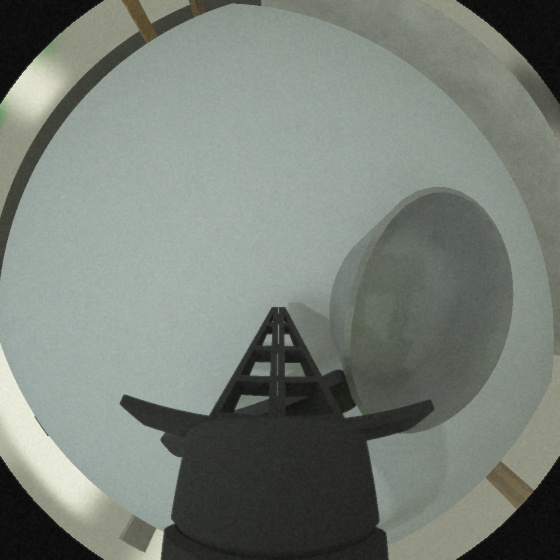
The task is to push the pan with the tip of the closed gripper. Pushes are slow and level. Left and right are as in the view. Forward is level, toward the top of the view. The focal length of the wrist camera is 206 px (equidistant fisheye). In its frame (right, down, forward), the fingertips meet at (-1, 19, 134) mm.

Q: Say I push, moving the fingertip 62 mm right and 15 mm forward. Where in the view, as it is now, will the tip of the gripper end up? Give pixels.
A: (368, 286)

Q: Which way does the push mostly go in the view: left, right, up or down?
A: right

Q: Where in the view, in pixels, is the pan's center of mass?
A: (416, 315)

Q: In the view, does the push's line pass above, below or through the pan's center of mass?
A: Above it

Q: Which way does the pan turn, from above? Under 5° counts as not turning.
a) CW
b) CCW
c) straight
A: a
